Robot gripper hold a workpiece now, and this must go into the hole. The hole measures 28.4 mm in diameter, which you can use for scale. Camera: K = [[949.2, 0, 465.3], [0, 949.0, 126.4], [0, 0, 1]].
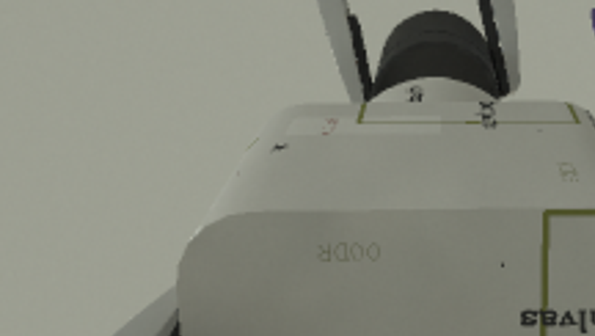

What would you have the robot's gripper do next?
It's lined up and straight, so slide it straight in.
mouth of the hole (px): (435, 105)
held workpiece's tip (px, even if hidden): (434, 132)
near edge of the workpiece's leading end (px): (435, 82)
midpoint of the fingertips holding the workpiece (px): (432, 322)
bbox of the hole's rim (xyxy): [376, 47, 494, 161]
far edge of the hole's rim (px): (434, 161)
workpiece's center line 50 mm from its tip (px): (433, 220)
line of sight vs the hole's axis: 15.5°
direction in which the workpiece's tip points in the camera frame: [-0.03, -0.29, 0.96]
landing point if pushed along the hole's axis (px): (435, 105)
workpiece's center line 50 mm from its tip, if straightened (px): (433, 221)
